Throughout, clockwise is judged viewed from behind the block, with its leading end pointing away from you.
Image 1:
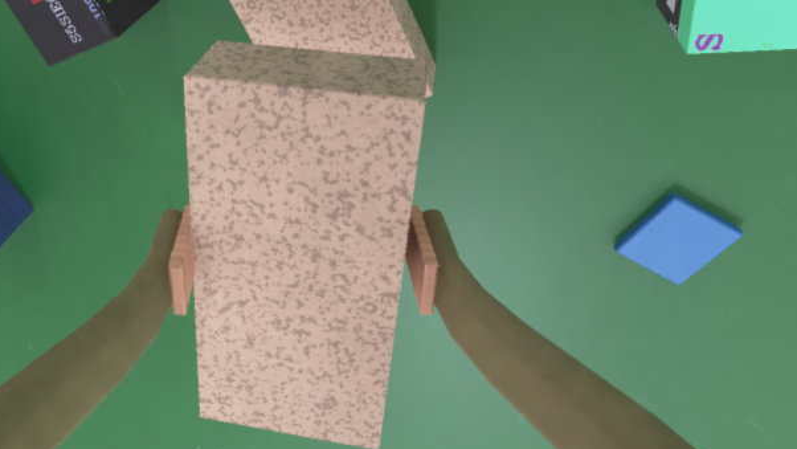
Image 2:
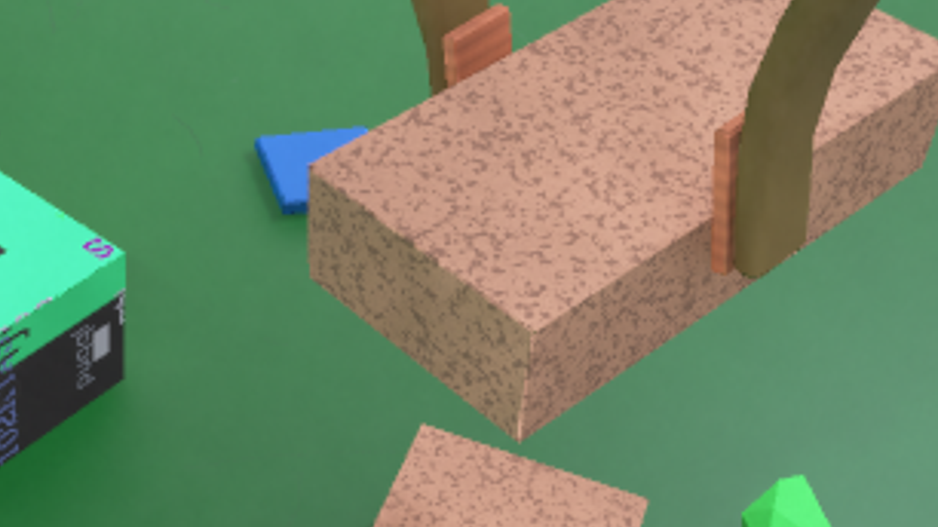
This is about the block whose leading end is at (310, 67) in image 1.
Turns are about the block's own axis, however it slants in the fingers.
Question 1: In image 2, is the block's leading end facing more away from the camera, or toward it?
Toward

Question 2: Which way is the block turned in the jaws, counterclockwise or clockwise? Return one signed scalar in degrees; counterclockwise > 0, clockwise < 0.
11
